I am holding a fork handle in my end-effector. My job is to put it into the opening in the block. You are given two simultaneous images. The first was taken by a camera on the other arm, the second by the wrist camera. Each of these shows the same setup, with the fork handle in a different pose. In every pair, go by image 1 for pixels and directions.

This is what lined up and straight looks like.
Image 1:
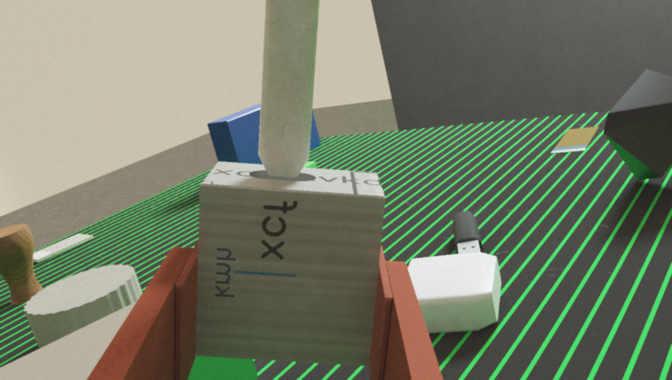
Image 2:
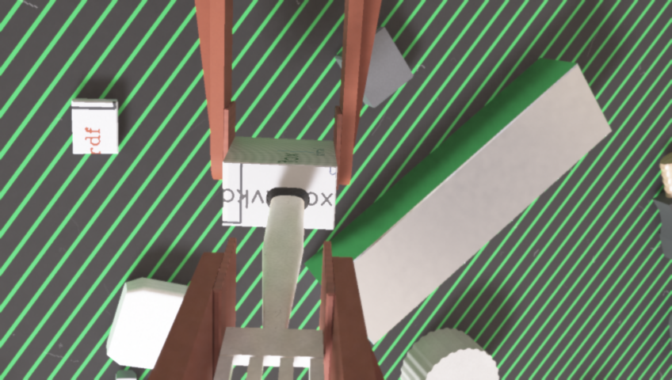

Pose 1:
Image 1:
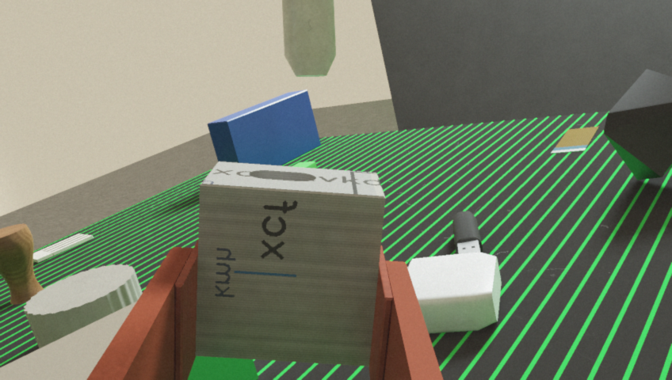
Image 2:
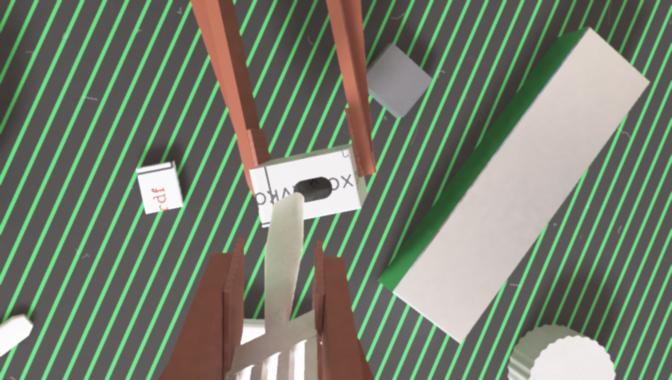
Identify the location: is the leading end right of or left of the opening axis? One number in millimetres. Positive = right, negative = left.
5
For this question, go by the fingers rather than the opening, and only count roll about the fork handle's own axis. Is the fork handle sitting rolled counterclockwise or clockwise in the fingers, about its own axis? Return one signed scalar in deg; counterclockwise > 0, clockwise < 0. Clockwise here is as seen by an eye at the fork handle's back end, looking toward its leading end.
30
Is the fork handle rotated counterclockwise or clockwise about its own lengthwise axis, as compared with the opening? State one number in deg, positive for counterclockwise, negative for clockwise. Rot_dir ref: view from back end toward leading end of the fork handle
14
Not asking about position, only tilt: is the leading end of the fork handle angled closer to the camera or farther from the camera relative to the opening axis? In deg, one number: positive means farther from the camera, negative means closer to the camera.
-11
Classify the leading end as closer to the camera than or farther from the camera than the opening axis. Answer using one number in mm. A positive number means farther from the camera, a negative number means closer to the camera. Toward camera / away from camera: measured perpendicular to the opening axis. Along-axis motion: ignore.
-1
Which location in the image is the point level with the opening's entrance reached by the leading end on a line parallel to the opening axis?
(304, 177)
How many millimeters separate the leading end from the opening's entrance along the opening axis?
21 mm
